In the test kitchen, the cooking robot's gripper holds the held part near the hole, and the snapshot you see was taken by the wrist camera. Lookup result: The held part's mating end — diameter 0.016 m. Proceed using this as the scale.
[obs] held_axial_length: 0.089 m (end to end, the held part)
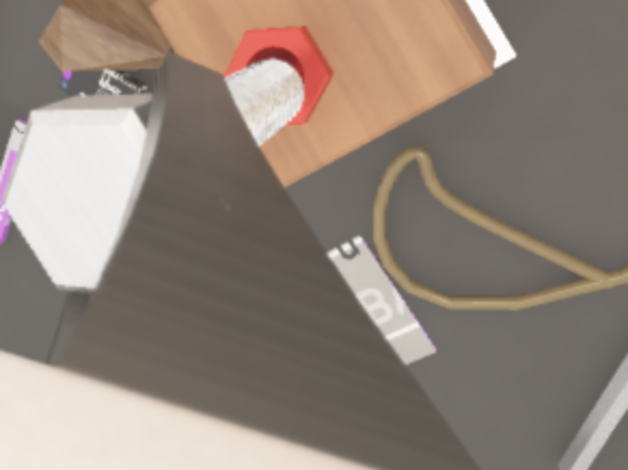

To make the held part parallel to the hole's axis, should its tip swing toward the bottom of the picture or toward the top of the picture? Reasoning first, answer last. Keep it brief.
Tip at (272, 91)
50 mm back along its center line: (197, 139)
If it were straight, that would be at (187, 125)
The difference has a component of 16.3 px toward the bottom of the picture
At about 5.69 px/mm, that's 16.3 / 5.69 = 2.9 mm
Its rear end leans asin(2.9 / 50) = 3° that way, so its tip points toward the top of the picture
So: down
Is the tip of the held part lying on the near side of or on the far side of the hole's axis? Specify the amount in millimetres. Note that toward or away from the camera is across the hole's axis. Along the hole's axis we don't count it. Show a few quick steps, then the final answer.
Tip at (272, 91), hole at (273, 77)
Gap along the axis ≈ 14.2 mm
Pushed straight in, it lands at (288, 85)
Its miss has a component of 12.2 px to the near side
Scale that way ≈ 3.78 px/mm
Offset = 12.2 / 3.78 = 3.2 mm
So: near side, 3.2 mm
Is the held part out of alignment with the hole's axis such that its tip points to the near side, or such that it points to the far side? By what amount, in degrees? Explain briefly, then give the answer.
If it were straight, the held part would be seen about 18° from end-on
It's seen about 18° from end-on
Its rear end leans 18 - 18 = 0°
So: 0°
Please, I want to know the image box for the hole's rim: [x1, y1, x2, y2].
[243, 45, 304, 108]
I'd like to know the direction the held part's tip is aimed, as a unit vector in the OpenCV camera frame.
[0.40, -0.30, 0.87]
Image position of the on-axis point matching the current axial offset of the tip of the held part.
(255, 83)
